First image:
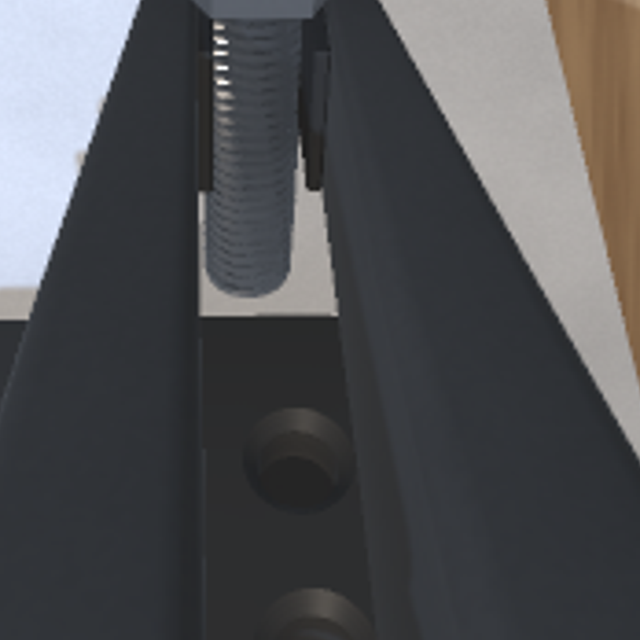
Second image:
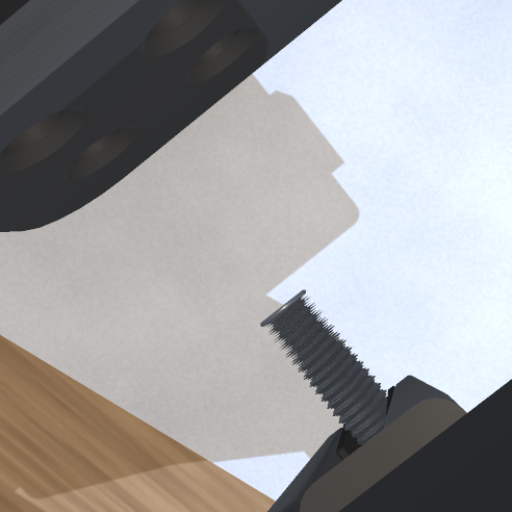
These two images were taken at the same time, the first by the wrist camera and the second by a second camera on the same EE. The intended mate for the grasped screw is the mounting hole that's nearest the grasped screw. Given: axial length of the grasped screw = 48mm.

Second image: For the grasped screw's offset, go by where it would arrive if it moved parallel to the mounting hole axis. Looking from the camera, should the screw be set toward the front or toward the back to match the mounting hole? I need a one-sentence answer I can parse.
It should be set toward the back.
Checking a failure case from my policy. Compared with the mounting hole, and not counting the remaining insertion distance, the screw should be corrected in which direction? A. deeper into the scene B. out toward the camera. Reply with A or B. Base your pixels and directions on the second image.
A
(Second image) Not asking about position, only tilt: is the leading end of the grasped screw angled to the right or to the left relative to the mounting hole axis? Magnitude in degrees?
0 degrees
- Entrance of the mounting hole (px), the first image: [298, 458]
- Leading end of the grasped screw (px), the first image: [247, 264]
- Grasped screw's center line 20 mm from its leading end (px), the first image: [251, 129]
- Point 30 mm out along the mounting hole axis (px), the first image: [310, 302]
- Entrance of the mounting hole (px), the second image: [102, 153]
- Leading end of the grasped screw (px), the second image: [281, 306]
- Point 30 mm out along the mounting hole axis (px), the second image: [217, 295]
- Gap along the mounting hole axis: 38.2 mm
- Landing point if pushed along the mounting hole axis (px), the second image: [134, 123]
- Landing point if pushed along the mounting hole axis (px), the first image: [240, 471]
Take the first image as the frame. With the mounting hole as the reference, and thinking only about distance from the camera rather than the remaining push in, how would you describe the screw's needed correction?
Further from the camera
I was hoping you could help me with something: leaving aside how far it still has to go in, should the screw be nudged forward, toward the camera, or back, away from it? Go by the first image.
back
